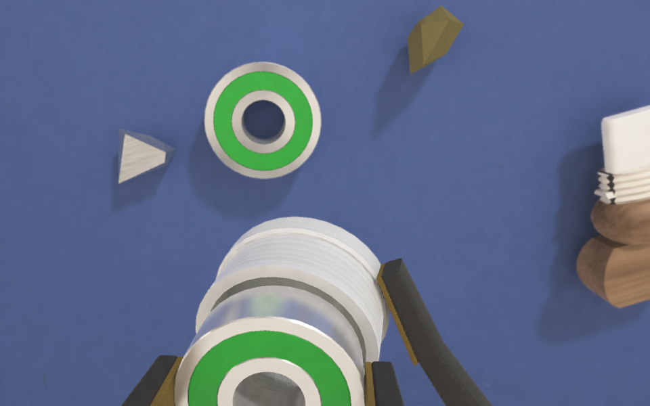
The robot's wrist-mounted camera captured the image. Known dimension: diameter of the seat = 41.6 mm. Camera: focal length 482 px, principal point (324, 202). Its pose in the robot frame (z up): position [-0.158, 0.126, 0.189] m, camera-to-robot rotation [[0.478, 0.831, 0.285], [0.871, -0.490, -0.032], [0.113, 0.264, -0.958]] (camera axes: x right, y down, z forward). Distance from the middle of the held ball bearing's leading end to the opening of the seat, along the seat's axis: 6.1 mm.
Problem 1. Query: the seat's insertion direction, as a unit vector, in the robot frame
[0.00, 0.33, -0.94]
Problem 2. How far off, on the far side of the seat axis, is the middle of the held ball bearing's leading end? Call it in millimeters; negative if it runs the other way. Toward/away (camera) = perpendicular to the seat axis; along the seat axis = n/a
0.0
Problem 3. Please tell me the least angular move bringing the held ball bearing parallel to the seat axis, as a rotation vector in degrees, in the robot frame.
[12, 4, 1]
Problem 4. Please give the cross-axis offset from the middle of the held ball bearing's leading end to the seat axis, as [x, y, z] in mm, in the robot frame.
[0.0, 0.0, 0.0]
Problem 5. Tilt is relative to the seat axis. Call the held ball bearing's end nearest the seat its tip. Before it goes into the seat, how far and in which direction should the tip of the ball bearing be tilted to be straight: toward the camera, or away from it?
12° toward the camera
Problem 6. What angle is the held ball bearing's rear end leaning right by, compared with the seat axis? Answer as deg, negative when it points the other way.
5
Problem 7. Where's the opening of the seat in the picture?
(284, 346)
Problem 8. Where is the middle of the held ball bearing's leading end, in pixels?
(277, 363)
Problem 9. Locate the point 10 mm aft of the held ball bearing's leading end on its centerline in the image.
(272, 389)
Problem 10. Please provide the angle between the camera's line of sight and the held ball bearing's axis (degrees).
35
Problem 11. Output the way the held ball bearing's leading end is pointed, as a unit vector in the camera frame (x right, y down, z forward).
[0.04, -0.27, 0.96]
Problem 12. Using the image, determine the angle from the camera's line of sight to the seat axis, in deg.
44
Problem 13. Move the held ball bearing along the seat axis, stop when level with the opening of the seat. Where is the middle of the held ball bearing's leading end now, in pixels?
(284, 346)
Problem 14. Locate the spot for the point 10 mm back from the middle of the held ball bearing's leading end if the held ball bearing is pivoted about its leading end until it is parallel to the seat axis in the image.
(265, 395)
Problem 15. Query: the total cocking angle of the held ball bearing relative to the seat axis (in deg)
13
